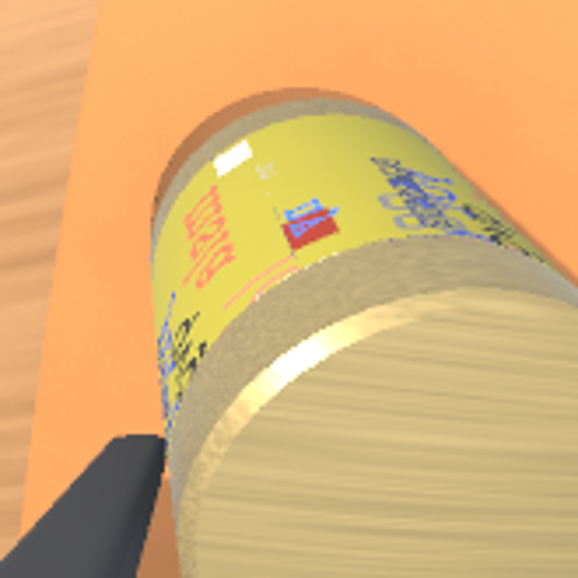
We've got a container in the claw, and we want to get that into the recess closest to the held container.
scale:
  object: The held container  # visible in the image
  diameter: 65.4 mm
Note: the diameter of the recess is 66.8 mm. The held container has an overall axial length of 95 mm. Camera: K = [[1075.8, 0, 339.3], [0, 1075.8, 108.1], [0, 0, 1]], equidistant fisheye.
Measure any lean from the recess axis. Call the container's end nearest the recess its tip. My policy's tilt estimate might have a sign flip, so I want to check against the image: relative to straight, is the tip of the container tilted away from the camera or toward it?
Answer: The tip is tilted away from the camera.

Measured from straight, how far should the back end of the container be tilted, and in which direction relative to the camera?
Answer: 4°, away from the camera

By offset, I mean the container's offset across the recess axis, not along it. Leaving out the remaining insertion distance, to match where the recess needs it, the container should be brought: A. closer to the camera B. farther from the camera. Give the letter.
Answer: B

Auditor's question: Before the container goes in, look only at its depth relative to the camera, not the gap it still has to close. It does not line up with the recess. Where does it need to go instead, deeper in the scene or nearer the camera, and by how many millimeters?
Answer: Deeper in the scene, 1.7 mm

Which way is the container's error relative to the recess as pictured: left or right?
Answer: Right

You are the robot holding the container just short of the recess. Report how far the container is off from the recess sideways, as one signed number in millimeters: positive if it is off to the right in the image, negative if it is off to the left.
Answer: +1.9 mm

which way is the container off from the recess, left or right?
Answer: right

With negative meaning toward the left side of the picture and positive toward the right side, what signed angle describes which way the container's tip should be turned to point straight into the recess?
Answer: +15°
